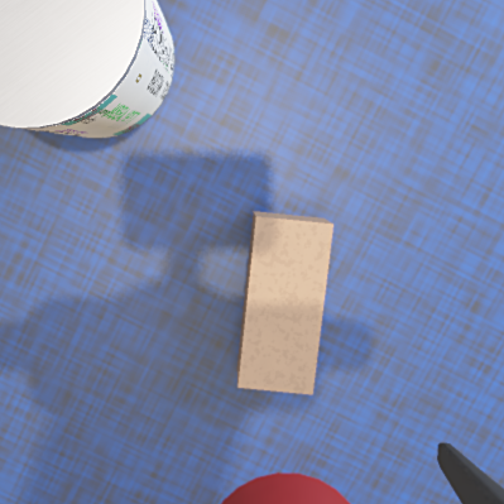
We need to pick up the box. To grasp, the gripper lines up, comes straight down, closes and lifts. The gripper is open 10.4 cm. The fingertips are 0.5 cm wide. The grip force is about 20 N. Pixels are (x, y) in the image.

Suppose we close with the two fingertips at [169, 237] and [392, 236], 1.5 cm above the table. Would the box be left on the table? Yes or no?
No
